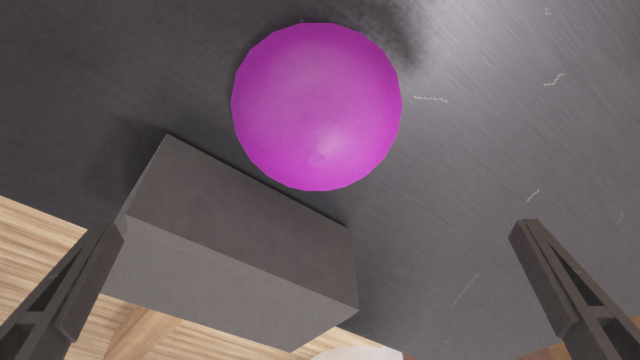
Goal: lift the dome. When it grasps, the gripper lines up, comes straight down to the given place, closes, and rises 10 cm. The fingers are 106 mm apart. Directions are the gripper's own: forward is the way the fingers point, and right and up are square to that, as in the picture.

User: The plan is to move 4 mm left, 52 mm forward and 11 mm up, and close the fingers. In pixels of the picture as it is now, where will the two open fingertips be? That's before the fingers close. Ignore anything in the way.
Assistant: (155, 98) and (453, 96)

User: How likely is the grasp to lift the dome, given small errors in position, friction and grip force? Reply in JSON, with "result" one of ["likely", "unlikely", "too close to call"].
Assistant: {"result": "unlikely"}

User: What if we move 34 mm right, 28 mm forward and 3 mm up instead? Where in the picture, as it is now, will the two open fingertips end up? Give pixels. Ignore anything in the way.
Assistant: (256, 156) and (584, 153)

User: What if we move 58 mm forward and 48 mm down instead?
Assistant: (204, 203) and (428, 201)

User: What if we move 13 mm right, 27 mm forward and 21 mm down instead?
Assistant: (207, 210) and (498, 208)

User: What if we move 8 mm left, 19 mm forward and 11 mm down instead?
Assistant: (129, 209) and (452, 206)

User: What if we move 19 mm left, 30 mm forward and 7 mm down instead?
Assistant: (105, 178) and (414, 176)

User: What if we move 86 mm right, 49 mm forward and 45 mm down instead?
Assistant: (390, 211) and (624, 209)
